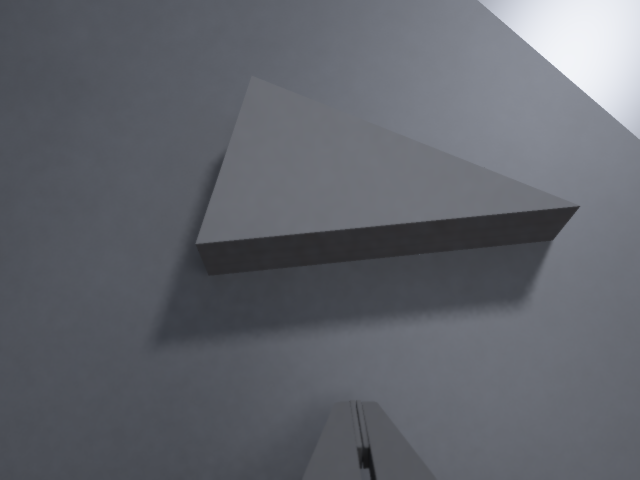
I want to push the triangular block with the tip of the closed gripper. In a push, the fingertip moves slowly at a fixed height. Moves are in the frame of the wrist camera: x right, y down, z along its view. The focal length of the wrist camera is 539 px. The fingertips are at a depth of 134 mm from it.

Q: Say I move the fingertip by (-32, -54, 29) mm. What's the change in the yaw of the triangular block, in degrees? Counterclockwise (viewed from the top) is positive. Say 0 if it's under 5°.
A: -22

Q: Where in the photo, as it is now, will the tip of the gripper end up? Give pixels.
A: (243, 200)
